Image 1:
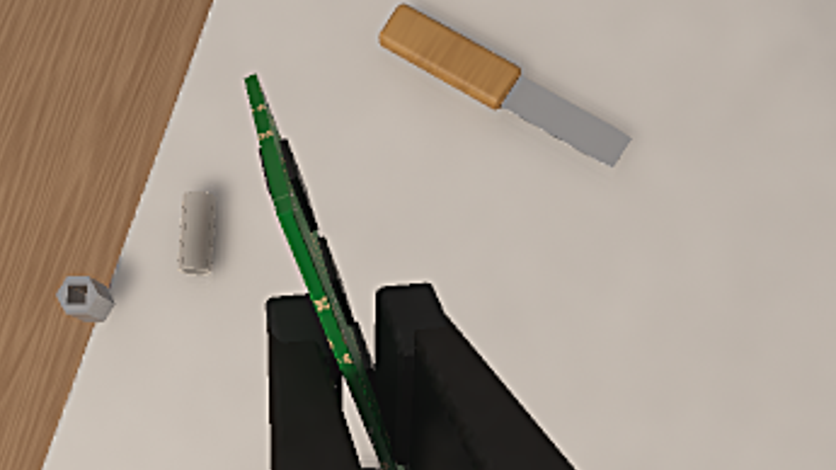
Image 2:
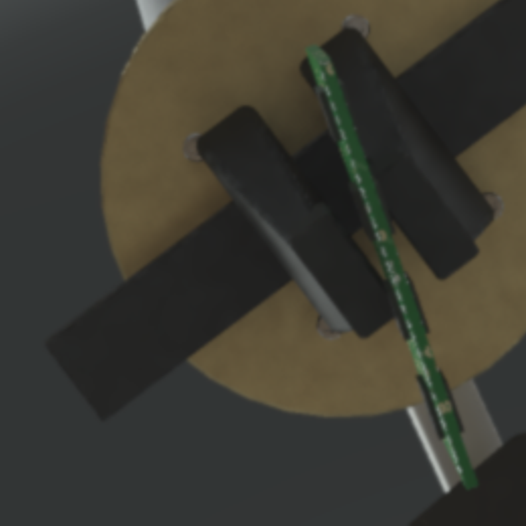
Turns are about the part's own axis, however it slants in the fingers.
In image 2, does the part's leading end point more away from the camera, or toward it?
toward

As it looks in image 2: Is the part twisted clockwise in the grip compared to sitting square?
yes
